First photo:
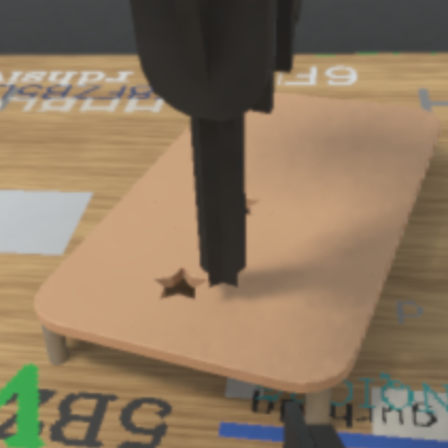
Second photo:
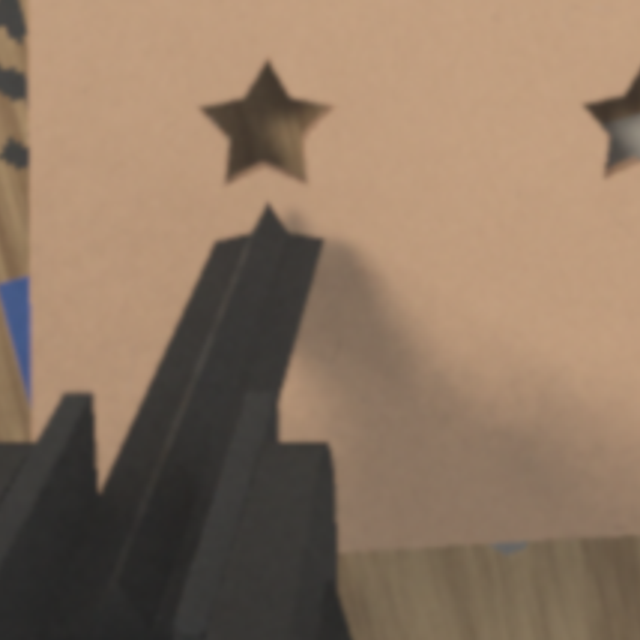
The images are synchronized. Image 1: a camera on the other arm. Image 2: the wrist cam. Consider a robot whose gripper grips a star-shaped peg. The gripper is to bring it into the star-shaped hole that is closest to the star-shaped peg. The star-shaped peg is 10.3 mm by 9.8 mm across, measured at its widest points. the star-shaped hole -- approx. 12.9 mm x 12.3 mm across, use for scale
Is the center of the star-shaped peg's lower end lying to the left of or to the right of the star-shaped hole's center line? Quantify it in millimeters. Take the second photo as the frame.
Left, 0.4 mm
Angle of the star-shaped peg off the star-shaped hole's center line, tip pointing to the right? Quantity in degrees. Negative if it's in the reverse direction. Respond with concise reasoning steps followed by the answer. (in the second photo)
Tip at (270, 256)
50 mm back along its center line: (181, 507)
If it were straight, that would be at (336, 443)
The difference has a component of 155.3 px to the left
At about 15.03 px/mm, that's 155.3 / 15.03 = 10.3 mm
Its rear end leans asin(10.3 / 50) = 12° that way, so its tip points to the right
So: 12
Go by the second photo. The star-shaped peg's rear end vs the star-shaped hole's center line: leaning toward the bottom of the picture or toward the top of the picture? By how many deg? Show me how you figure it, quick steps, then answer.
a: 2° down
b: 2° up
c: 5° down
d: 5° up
Tip at (270, 256)
50 mm back along its center line: (181, 507)
If it were straight, that would be at (336, 443)
The difference has a component of 58.3 px toward the bottom of the picture
At about 14.31 px/mm, that's 58.3 / 14.31 = 4.1 mm
Its rear end leans asin(4.1 / 50) = 5° that way, so its tip points toward the top of the picture
So: c
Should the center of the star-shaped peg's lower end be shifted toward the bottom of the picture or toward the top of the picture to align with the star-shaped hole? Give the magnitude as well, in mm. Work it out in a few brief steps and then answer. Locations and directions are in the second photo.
Tip at (270, 256), star-shaped hole at (267, 129)
Gap along the axis ≈ 5.9 mm
Pushed straight in, it lands at (265, 241)
Its miss has a component of 111.7 px toward the bottom of the picture
Scale that way ≈ 10.16 px/mm
Offset = 111.7 / 10.16 = 11.0 mm
So: Up, 11.0 mm
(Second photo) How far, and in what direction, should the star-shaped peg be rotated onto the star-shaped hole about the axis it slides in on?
3 degrees clockwise
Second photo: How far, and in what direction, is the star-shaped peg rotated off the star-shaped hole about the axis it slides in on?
3 degrees counterclockwise
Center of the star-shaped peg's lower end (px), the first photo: (223, 272)
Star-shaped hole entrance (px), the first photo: (180, 284)
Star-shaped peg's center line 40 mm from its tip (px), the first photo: (217, 133)
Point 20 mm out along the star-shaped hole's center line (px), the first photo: (174, 211)
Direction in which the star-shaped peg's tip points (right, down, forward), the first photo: [0.08, 0.67, 0.74]
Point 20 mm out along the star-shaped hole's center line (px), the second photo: (287, 172)
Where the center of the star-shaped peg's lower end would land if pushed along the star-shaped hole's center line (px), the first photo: (224, 293)
